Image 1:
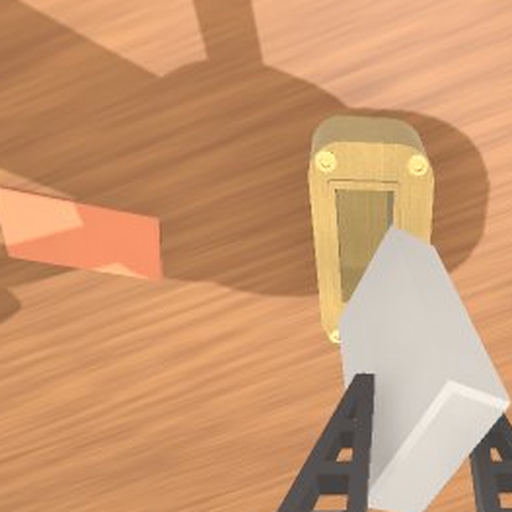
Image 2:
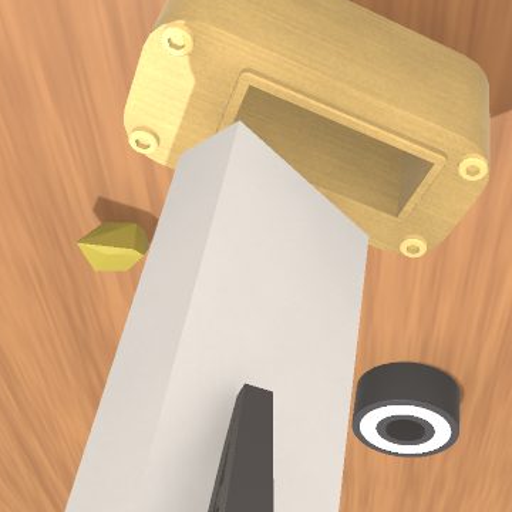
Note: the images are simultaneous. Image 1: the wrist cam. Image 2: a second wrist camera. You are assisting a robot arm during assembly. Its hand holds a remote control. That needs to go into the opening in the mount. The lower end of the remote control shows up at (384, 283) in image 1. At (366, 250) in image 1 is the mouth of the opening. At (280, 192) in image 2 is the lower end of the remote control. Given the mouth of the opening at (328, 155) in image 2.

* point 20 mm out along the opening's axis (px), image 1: (368, 280)
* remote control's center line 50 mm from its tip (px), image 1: (409, 374)
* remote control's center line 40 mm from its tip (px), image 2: (244, 365)
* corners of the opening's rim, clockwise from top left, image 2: (249, 84), (434, 163), (396, 217), (222, 147)
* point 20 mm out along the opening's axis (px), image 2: (314, 224)
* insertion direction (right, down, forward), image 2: [0.07, -0.73, 0.68]
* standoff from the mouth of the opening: 10 mm
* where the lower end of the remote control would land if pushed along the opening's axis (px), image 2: (288, 160)
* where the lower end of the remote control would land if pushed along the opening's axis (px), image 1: (382, 268)

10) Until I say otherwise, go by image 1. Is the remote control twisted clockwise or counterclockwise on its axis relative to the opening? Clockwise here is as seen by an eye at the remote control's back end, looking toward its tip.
clockwise

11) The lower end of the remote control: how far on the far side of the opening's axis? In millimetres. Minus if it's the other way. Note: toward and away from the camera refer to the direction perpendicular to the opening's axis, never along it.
7

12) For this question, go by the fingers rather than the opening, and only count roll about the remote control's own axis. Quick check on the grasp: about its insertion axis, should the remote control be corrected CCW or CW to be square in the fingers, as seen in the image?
CCW

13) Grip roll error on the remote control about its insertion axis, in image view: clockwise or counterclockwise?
clockwise

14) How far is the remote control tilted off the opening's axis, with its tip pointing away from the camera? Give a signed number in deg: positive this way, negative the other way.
2

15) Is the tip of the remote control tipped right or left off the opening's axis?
left

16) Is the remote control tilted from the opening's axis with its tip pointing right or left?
left

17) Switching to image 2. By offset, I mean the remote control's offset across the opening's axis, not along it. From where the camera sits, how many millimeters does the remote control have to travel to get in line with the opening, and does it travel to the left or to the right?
8 mm, to the right

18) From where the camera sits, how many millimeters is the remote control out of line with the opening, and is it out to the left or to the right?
8 mm, to the left
